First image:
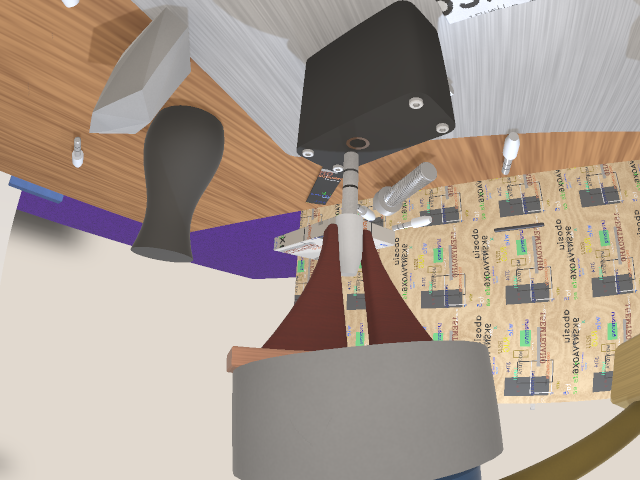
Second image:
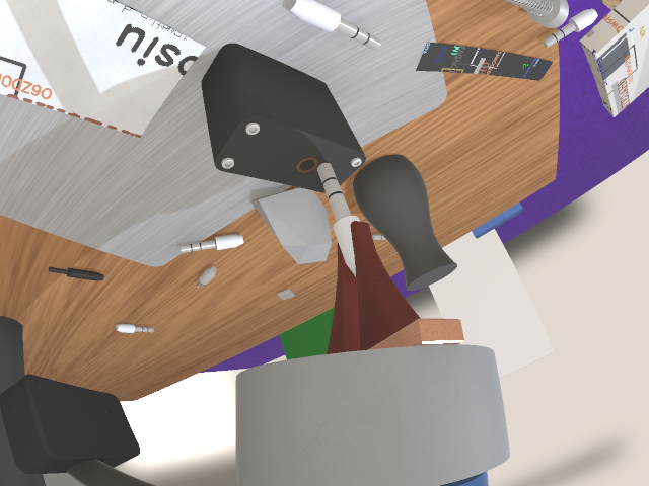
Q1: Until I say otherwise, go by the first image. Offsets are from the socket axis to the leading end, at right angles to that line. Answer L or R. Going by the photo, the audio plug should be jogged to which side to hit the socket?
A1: R

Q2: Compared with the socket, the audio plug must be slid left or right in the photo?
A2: Right

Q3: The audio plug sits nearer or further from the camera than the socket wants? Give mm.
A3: Further, 6.6 mm.
